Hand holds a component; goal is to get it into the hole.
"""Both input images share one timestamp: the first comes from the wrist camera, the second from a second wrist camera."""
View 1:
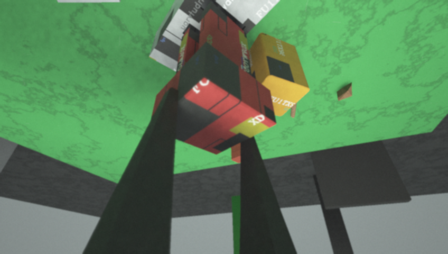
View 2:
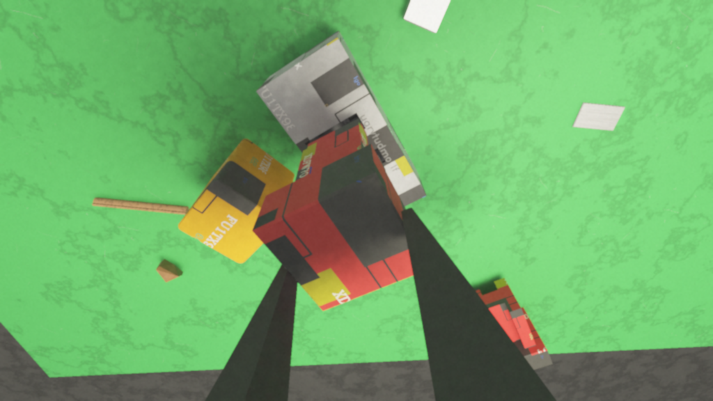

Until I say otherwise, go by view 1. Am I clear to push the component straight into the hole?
No. Twist the component 3 degrees counterclockwise, as seen from its back end. Then guide it straight in.
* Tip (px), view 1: (213, 35)
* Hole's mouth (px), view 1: (213, 30)
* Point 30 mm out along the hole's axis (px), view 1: (213, 51)
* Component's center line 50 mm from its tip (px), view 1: (213, 76)
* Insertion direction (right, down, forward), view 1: [-0.01, -0.83, 0.56]
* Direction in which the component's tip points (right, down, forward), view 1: [-0.01, -0.83, 0.56]
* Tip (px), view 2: (345, 157)
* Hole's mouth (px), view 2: (346, 152)
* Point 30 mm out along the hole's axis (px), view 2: (346, 173)
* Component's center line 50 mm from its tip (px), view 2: (345, 197)
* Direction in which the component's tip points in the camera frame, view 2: [-0.05, -0.53, 0.85]
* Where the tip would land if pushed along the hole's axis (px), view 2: (345, 152)
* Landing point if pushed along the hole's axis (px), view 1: (214, 30)
